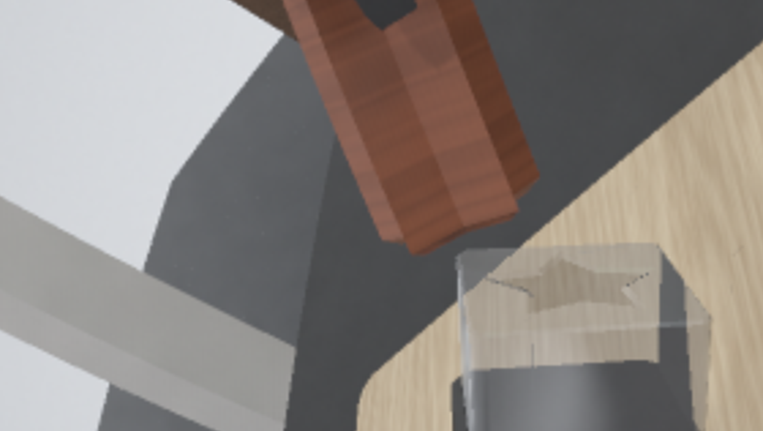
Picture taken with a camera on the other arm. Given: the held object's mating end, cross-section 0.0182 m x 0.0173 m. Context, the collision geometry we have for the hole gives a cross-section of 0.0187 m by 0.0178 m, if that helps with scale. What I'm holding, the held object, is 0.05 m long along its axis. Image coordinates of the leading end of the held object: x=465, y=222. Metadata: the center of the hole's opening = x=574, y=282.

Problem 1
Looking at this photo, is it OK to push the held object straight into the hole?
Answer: No. Tilt the held object's tail end 21° to the right, pivoting on its tip. Shift the held object 0.0119 m to the right and 0.0092 m further from the camera. Then push it straight in.
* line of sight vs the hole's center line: 70°
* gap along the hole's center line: 0.0101 m
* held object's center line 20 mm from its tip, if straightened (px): x=462, y=28
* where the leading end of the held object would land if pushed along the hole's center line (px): x=467, y=313
